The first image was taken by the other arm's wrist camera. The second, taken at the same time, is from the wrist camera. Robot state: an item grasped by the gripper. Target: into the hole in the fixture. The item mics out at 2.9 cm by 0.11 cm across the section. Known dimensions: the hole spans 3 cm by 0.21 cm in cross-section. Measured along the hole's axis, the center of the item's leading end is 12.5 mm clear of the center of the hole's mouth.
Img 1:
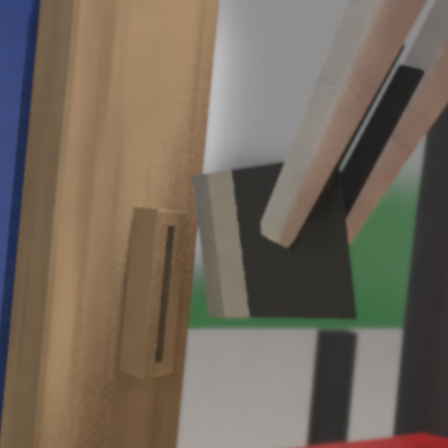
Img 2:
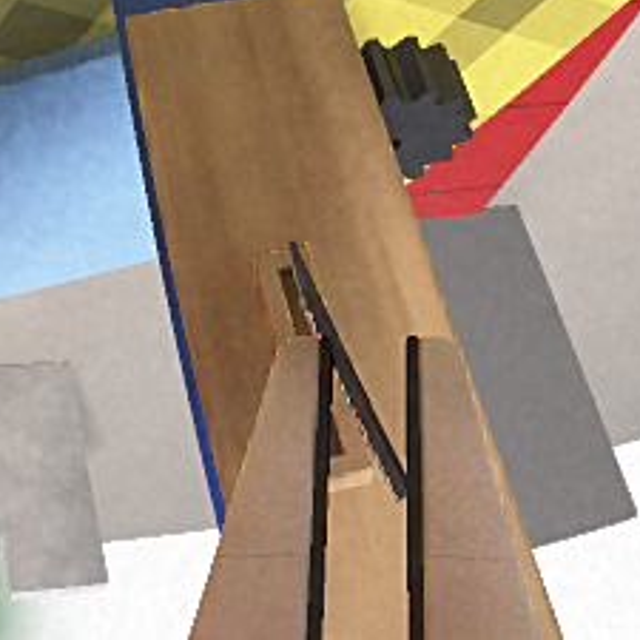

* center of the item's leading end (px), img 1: (202, 246)
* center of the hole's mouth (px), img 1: (165, 293)
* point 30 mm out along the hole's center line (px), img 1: (270, 317)
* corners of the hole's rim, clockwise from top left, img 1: (168, 225), (175, 226), (163, 361), (155, 362)
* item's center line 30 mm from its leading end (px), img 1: (333, 237)
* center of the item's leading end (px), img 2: (352, 403)
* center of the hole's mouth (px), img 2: (309, 358)
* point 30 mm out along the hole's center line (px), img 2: (313, 276)
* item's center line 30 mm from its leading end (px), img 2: (349, 368)
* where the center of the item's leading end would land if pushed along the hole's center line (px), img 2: (348, 428)
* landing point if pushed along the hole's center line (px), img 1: (162, 240)
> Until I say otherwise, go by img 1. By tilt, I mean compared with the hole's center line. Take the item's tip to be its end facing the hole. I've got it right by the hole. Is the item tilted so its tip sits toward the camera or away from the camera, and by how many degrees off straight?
Tip toward the camera, 5°
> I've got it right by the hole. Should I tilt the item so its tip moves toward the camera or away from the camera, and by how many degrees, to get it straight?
Tip away from the camera, 5°
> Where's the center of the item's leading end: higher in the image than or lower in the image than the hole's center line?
higher
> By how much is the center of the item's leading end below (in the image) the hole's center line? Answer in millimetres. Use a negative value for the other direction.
-11.3
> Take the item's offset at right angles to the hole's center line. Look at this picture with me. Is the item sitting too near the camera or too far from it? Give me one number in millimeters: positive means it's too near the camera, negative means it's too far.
+4.0 mm
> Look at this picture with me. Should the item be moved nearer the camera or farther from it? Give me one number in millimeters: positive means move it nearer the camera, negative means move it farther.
-4.0 mm
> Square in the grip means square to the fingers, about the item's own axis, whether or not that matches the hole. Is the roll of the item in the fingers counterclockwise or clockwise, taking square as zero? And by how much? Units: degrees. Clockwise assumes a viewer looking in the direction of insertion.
counterclockwise, 26°
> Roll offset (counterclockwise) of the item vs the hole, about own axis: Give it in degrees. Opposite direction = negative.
9
